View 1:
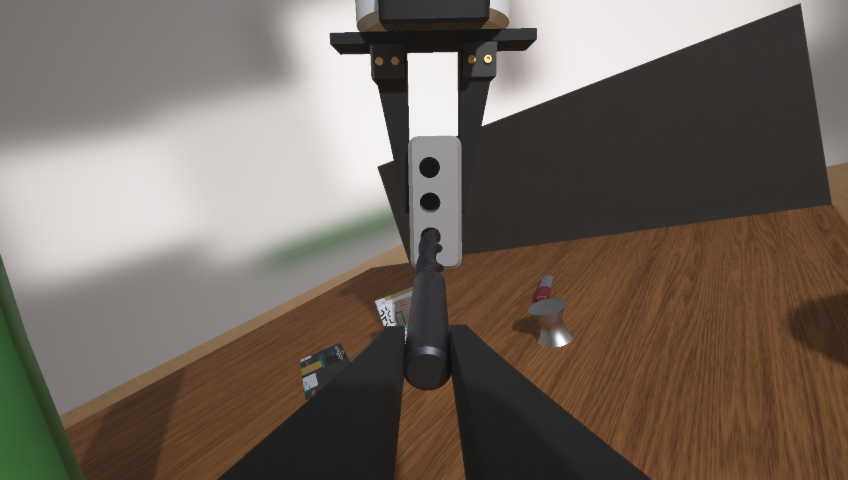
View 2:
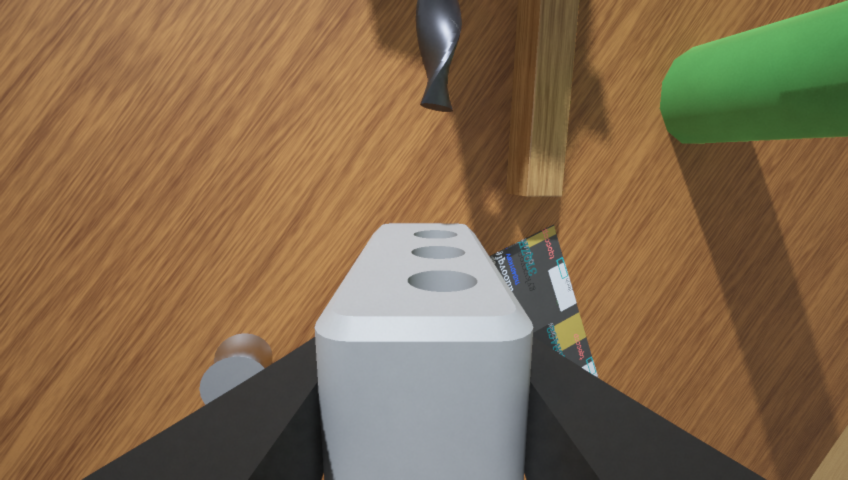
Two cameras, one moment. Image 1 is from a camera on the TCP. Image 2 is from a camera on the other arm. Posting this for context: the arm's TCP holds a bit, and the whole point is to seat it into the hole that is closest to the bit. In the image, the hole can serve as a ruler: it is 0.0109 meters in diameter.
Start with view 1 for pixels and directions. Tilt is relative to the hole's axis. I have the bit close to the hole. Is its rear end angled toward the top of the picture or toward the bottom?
Bottom

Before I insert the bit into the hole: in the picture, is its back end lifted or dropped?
Dropped

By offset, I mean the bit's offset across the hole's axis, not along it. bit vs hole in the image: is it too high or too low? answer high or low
high
